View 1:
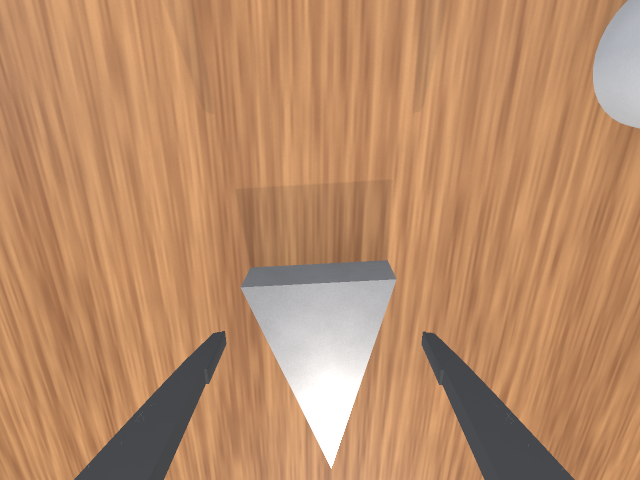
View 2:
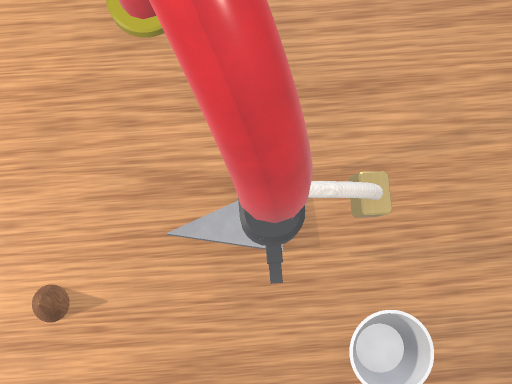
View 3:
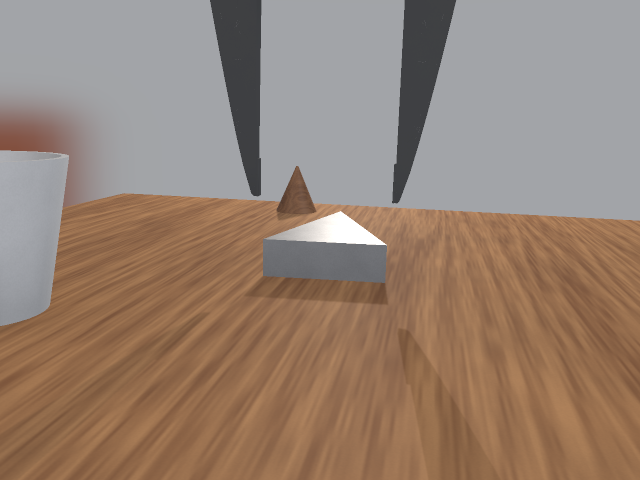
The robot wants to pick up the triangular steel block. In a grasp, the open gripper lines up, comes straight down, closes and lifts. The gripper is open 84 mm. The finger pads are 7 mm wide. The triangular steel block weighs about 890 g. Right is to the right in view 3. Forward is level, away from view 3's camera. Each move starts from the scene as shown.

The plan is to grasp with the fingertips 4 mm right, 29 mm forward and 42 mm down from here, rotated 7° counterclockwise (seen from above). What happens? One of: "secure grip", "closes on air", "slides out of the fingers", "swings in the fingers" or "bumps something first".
secure grip

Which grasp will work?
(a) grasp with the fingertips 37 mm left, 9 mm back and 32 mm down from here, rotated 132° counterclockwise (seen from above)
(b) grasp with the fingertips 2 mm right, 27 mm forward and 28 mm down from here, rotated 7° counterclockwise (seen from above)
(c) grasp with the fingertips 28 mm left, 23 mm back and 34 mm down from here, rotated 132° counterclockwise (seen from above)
(b)

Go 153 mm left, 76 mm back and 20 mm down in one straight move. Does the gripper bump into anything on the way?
Yes

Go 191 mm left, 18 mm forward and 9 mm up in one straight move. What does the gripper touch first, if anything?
Nothing

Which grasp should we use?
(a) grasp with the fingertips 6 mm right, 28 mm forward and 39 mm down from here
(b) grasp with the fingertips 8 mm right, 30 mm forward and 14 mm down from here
(a)

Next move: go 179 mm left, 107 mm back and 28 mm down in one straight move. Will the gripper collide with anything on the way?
Yes
